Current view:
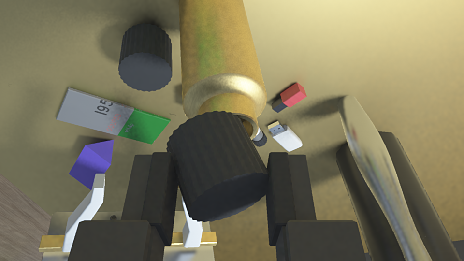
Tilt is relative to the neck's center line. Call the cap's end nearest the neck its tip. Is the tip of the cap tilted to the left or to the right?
The tip is tilted to the left.

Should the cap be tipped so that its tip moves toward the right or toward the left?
Its tip should move toward the right.

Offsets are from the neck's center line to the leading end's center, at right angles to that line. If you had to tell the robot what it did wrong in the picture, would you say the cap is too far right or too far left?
I'd say it's too far left.

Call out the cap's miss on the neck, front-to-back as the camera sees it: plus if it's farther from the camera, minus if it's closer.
-5.5 mm

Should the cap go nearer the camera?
No

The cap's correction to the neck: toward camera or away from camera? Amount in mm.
Away from camera, 5.5 mm.
